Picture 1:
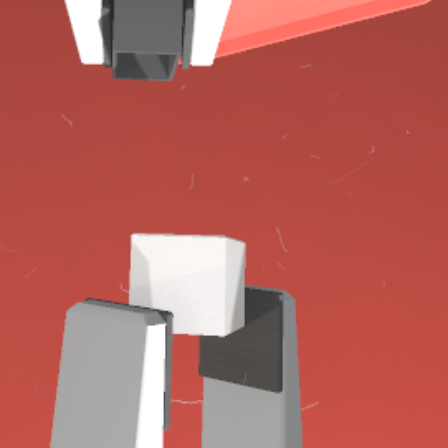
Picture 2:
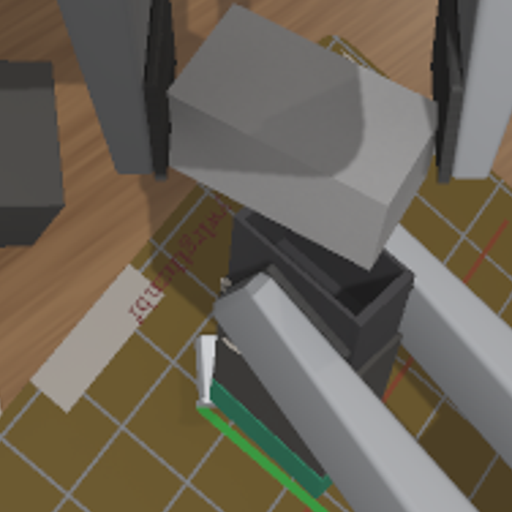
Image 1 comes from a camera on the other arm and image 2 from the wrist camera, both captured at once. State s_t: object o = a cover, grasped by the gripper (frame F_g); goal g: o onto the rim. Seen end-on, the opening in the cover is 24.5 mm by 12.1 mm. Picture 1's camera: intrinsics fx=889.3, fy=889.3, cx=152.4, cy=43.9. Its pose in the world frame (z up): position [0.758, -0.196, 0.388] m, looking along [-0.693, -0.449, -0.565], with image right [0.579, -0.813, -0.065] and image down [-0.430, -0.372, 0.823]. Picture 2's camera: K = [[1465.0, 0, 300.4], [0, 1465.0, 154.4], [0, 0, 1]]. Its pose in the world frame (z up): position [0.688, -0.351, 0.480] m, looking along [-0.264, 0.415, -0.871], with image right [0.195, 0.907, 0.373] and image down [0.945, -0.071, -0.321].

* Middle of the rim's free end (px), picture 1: (144, 66)
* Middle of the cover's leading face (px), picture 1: (192, 237)
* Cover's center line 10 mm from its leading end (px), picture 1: (191, 299)
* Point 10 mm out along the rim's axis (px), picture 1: (142, 123)
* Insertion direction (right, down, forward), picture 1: [0.03, -0.97, 0.23]
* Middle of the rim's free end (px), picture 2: (324, 245)
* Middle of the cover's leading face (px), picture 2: (295, 171)
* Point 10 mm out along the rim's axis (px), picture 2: (331, 207)
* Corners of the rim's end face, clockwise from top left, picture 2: (233, 216), (289, 168), (415, 274), (360, 327)
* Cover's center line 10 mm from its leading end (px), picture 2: (303, 123)
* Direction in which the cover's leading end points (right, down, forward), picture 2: [-0.10, 0.54, 0.84]
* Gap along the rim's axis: 29 mm
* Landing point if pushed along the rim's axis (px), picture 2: (277, 286)
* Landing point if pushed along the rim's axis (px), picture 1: (196, 69)

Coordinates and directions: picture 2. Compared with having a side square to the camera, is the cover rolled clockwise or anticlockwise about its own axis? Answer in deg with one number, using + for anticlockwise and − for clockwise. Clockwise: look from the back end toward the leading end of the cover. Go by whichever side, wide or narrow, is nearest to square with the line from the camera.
-20.3

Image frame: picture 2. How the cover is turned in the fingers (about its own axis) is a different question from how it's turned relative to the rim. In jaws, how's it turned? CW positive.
+27.9°

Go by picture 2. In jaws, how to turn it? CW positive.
-27.9°

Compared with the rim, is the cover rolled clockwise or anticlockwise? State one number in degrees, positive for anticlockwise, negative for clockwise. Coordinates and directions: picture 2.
14.6

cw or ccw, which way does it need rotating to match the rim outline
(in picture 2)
cw

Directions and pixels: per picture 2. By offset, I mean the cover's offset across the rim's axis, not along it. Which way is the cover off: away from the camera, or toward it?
toward

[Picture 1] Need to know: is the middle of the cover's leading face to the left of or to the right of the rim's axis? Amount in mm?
Right, 9 mm

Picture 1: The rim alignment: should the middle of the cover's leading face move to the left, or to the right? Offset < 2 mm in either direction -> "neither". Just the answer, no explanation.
Left
